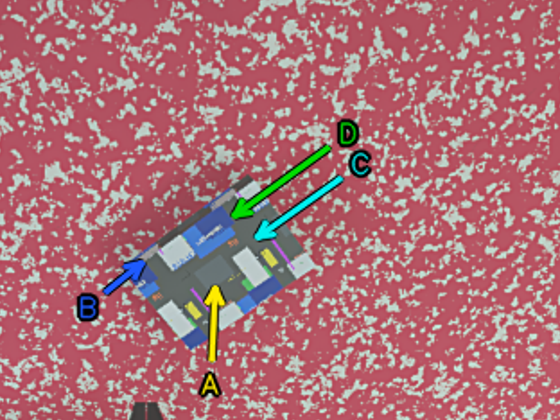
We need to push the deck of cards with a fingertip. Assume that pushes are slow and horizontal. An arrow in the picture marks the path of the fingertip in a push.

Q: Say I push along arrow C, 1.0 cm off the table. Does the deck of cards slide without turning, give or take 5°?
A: Yes
